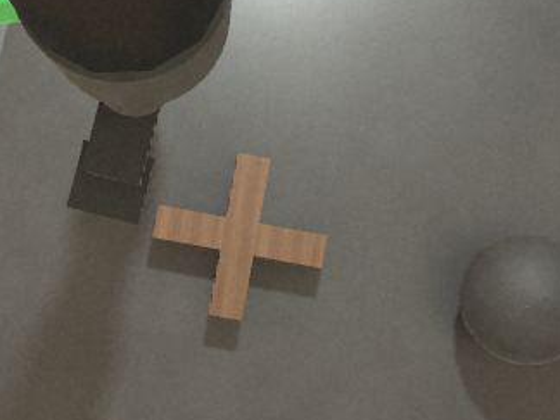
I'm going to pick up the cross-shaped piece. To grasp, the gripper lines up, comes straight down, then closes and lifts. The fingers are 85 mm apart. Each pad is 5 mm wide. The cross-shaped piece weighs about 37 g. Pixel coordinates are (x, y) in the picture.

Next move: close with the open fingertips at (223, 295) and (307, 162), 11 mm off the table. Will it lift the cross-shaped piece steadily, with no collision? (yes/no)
no
